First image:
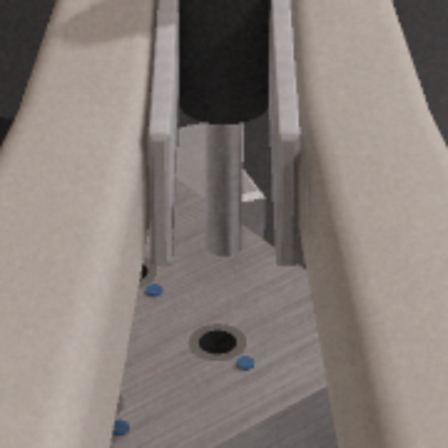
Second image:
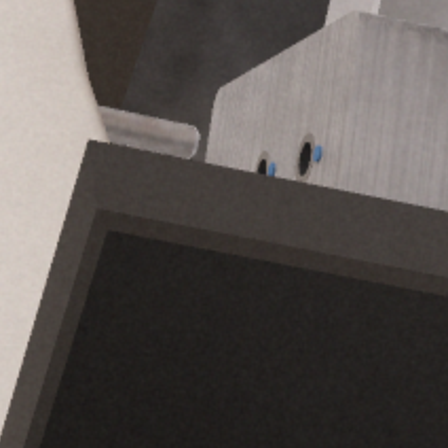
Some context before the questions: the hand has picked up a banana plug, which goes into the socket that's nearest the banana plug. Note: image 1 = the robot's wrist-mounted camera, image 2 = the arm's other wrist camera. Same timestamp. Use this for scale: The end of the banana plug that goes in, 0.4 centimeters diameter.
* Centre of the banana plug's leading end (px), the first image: (224, 250)
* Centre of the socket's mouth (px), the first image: (217, 342)
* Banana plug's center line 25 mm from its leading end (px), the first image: (223, 41)
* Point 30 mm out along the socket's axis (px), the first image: (217, 111)
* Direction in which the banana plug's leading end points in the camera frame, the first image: [0.00, 0.91, 0.42]
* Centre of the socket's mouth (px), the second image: (305, 159)
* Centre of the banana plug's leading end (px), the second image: (195, 143)
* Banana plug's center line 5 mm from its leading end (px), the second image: (155, 134)
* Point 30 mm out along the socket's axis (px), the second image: (68, 111)
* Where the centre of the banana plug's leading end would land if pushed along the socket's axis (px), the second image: (311, 167)
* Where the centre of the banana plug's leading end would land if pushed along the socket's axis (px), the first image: (224, 360)

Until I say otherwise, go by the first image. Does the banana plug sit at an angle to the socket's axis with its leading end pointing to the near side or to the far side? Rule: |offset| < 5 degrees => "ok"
ok

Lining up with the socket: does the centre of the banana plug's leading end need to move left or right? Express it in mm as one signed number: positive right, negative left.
-0.7

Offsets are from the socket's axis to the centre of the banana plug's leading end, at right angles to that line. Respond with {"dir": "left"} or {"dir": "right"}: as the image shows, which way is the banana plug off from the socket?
{"dir": "right"}

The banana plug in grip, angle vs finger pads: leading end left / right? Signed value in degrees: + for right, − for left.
0

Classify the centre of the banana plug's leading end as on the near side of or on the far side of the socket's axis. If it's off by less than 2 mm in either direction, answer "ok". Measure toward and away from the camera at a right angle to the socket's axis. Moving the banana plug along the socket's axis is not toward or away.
Near side

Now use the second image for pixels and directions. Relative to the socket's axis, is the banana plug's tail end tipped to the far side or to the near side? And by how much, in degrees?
Far side, 1 degree
